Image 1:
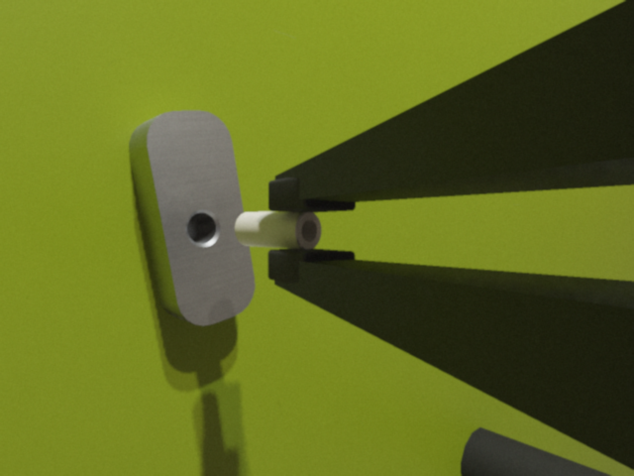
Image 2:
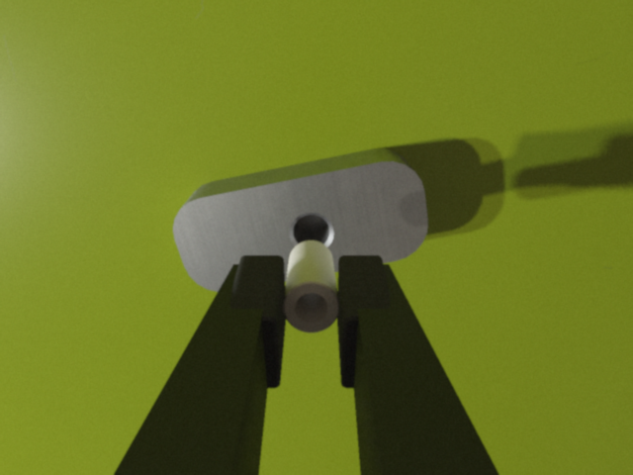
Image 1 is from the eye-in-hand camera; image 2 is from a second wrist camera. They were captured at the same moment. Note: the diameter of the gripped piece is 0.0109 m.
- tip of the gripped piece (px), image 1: (248, 229)
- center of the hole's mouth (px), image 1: (203, 228)
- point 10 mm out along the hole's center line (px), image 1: (217, 228)
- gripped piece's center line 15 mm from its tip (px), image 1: (280, 229)
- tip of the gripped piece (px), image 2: (311, 261)
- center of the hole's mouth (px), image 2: (311, 233)
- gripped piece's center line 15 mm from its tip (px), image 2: (311, 284)
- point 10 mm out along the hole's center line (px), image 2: (311, 247)
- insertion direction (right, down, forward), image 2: [-0.01, -0.40, 0.92]
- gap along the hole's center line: 25.0 mm
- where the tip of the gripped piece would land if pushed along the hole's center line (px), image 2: (311, 224)
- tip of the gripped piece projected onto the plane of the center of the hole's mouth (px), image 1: (211, 228)

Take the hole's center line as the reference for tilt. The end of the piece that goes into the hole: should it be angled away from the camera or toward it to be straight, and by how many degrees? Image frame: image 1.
Away from the camera, 7°

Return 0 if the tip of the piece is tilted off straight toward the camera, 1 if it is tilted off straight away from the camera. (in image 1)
0

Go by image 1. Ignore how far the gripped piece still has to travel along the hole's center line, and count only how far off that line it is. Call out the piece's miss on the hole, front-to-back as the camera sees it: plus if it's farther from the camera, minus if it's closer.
+3.0 mm

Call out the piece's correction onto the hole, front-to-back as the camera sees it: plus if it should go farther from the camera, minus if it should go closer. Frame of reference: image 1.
-3.0 mm
